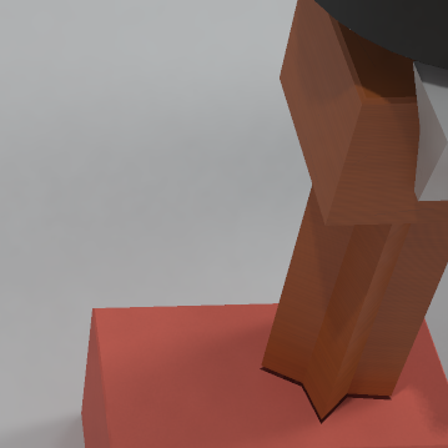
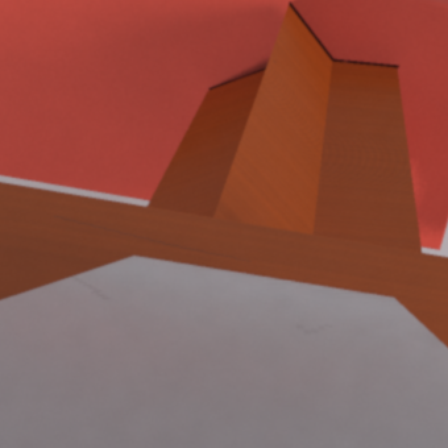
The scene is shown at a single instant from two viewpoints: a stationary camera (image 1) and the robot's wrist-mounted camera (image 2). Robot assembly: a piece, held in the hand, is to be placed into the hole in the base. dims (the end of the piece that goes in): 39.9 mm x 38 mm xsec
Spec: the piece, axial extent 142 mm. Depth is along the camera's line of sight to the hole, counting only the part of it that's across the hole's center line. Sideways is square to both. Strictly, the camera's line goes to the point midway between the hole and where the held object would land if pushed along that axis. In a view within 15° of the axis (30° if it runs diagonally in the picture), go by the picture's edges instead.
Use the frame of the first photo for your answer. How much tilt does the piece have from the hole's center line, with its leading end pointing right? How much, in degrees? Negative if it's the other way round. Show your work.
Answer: Leading end at (327, 363)
50 mm back along its center line: (361, 264)
If it were straight, that would be at (361, 264)
The difference has a component of 0.4 px right
At about 3.67 px/mm, that's 0.4 / 3.67 = 0.1 mm
Its back end leans asin(0.1 / 50) = 0° that way
=> 0
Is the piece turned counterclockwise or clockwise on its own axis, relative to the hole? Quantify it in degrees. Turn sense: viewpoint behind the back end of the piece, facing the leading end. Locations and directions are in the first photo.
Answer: 0°
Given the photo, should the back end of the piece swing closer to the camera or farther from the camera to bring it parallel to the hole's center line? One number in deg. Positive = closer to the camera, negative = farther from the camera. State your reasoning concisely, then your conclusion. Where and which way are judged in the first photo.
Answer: If it were straight, the piece would be seen about 37° from end-on
It's seen about 37° from end-on
Its back end leans 37 - 37 = 0°
=> 0
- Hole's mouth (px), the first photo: (326, 367)
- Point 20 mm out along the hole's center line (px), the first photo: (339, 329)
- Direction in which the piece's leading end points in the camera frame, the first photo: [0.02, 0.72, 0.70]
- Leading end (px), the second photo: (307, 110)
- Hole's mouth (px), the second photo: (308, 108)
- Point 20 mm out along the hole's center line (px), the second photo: (302, 144)
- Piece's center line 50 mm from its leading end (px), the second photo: (288, 222)
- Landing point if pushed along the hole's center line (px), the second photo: (307, 107)
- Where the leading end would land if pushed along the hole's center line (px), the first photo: (326, 366)
